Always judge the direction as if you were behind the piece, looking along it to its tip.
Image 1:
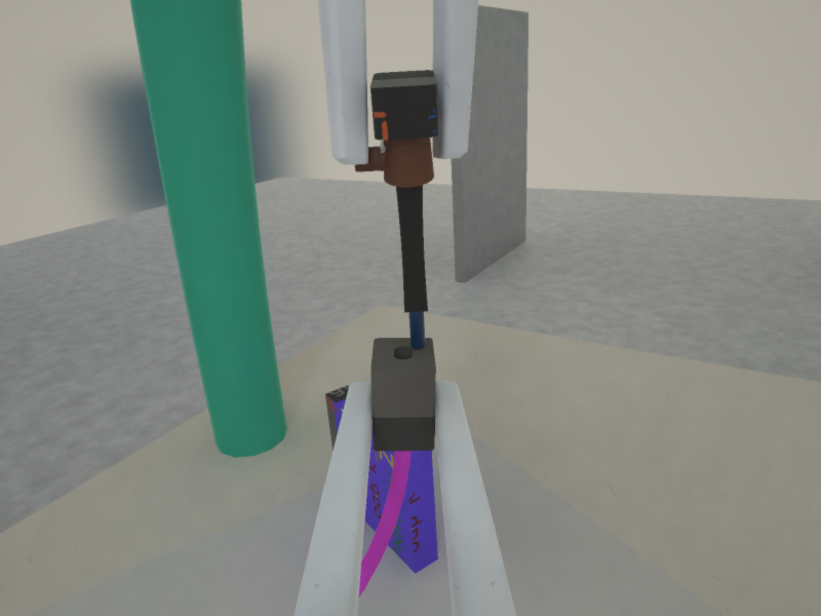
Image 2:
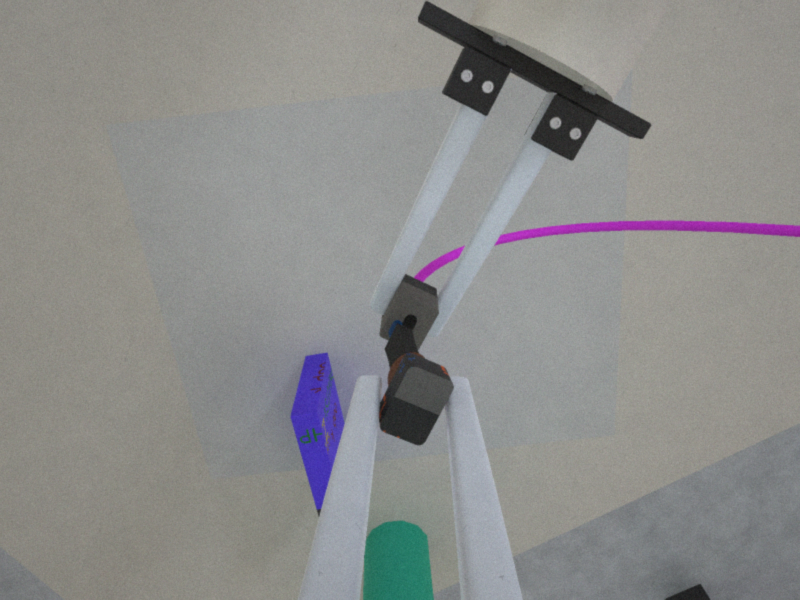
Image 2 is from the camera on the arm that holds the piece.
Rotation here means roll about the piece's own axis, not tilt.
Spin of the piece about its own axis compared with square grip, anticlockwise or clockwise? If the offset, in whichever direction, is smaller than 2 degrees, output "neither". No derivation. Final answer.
clockwise
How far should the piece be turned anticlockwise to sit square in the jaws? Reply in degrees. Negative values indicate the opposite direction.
26
